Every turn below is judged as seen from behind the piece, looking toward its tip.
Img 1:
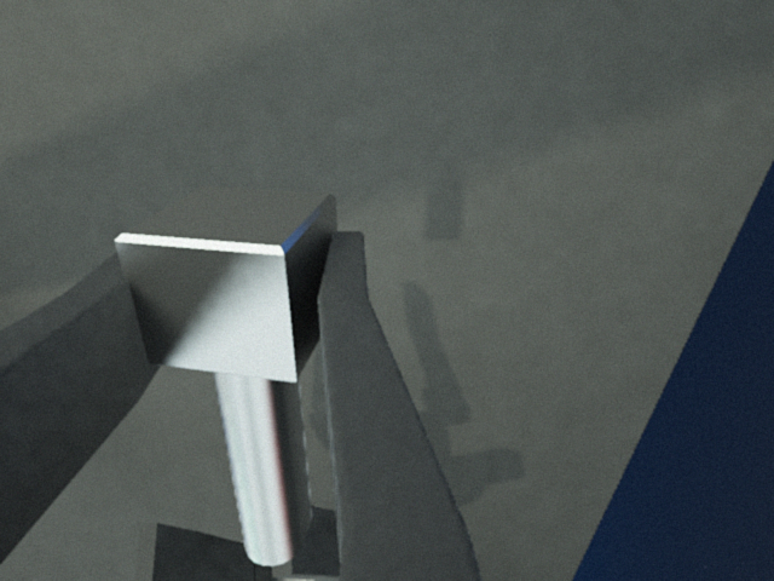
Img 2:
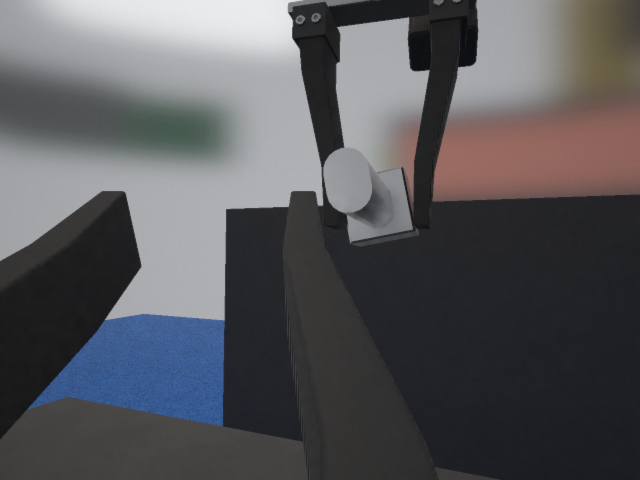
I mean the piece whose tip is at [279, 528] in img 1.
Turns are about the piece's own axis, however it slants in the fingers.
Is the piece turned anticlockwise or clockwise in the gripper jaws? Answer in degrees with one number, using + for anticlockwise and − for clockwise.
-11
